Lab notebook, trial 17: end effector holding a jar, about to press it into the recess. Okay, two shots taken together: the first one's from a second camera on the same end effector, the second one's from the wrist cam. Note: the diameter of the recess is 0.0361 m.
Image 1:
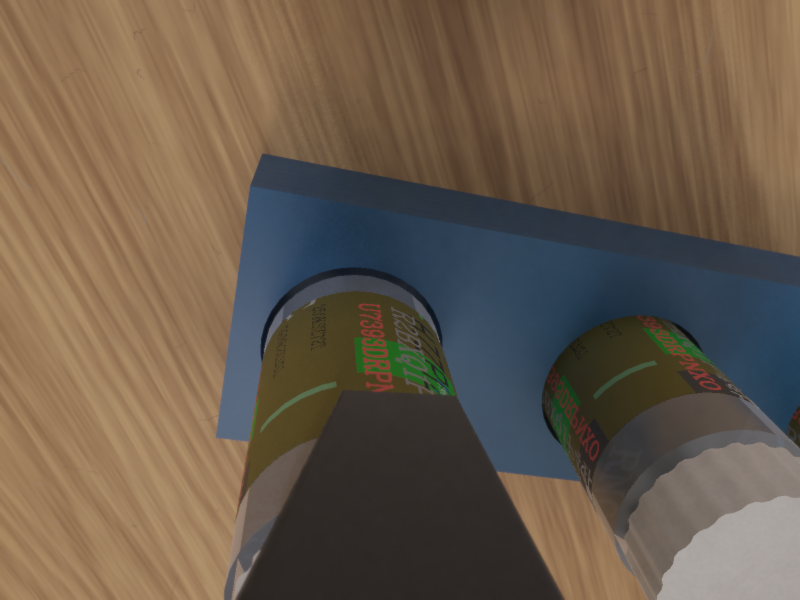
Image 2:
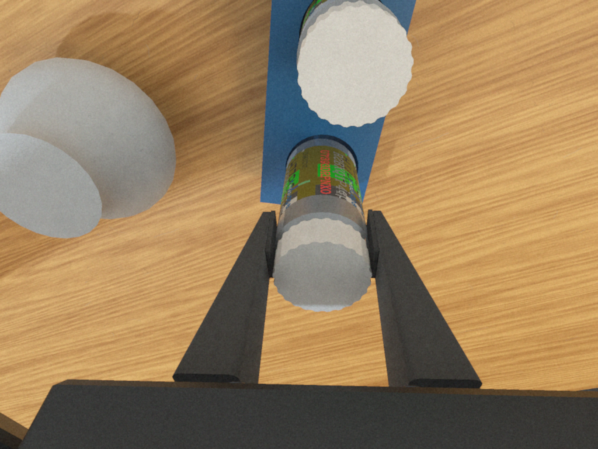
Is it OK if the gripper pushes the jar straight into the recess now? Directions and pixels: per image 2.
Yes. It's lined up and straight, so push it straight in.
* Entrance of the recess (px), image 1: (352, 351)
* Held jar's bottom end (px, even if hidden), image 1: (352, 350)
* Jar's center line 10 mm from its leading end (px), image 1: (354, 376)
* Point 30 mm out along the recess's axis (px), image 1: (359, 442)
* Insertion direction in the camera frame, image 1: [-0.10, -0.41, 0.91]
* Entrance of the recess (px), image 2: (321, 169)
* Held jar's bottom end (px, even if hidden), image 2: (320, 169)
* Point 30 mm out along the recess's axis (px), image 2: (322, 202)
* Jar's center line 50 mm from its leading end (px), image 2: (321, 231)
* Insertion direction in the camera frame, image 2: [0.05, -0.59, 0.80]
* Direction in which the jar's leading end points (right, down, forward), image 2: [0.05, -0.59, 0.80]
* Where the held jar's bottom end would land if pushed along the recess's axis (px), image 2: (320, 169)
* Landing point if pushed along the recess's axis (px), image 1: (352, 350)
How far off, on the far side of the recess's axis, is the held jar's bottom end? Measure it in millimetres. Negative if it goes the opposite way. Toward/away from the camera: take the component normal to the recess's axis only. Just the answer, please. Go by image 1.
-0.4
